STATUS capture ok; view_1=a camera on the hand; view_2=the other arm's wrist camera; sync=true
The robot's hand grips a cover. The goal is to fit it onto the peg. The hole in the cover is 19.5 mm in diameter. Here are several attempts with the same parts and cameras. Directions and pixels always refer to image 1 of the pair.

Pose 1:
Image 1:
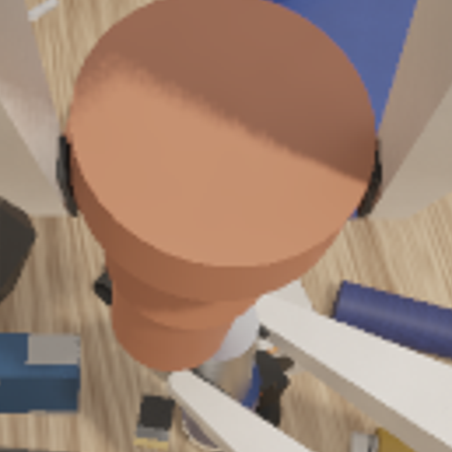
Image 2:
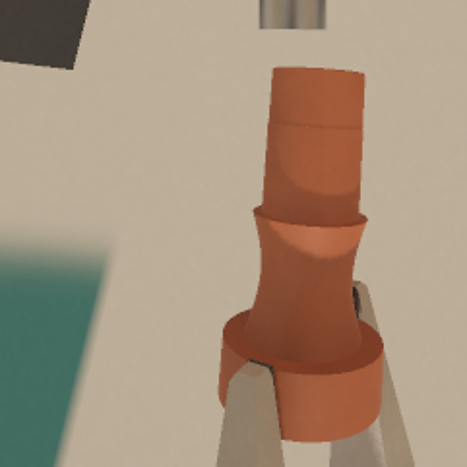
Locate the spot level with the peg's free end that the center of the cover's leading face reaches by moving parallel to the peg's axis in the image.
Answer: (172, 330)

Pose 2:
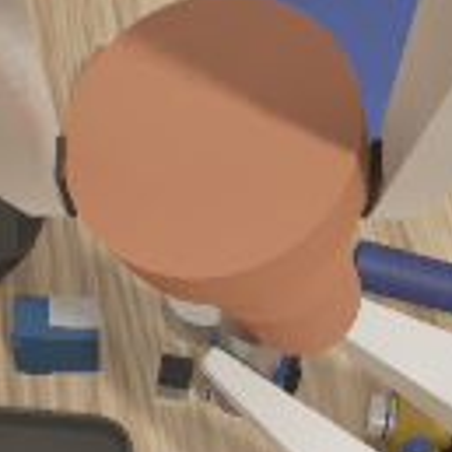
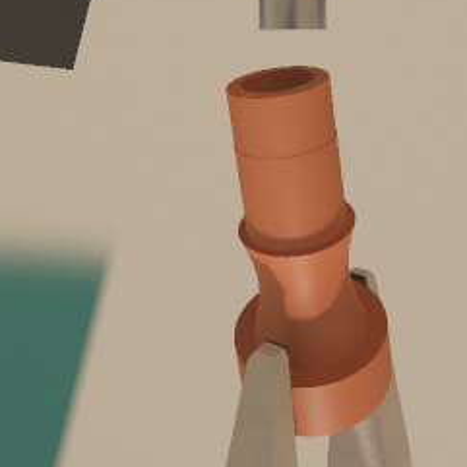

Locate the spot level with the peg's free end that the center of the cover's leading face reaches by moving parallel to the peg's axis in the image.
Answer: (296, 313)

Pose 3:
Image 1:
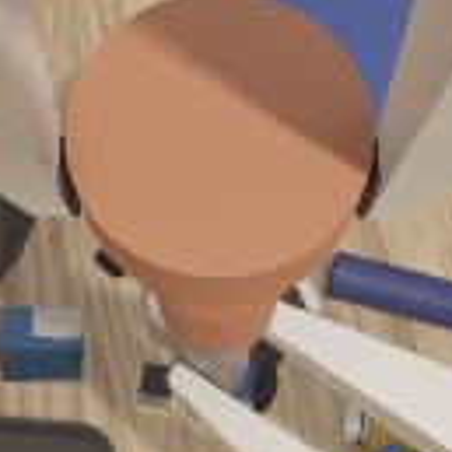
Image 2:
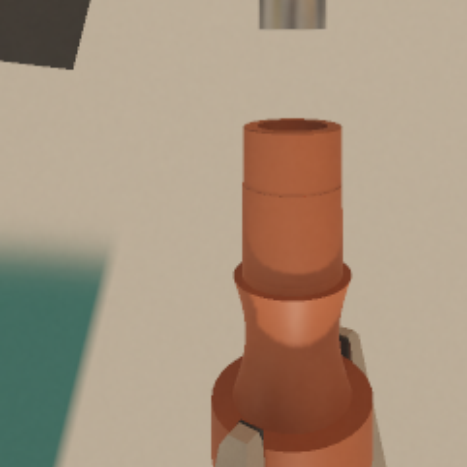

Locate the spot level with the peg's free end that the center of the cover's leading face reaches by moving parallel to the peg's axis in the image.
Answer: (217, 327)

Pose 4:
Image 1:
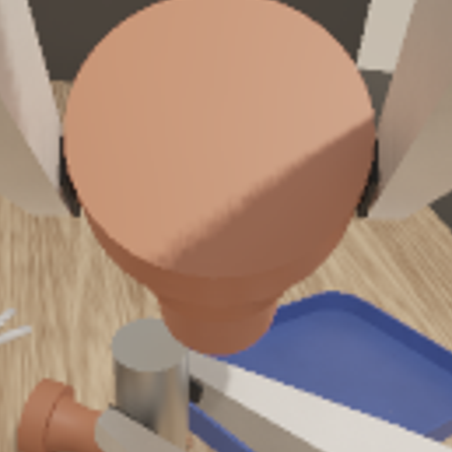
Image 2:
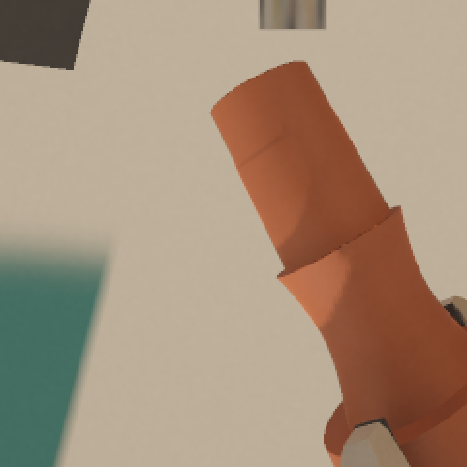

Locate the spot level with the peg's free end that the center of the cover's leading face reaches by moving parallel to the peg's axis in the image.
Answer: (215, 345)

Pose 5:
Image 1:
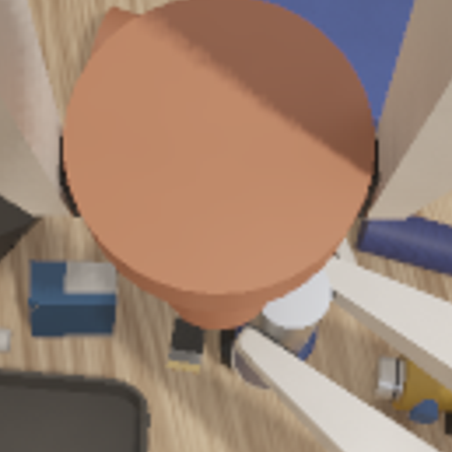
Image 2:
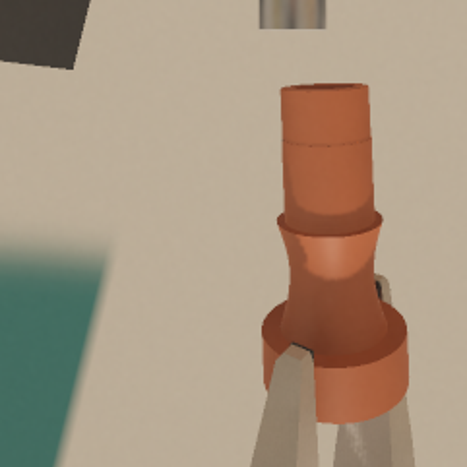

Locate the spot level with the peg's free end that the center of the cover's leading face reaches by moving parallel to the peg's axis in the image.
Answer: (216, 288)
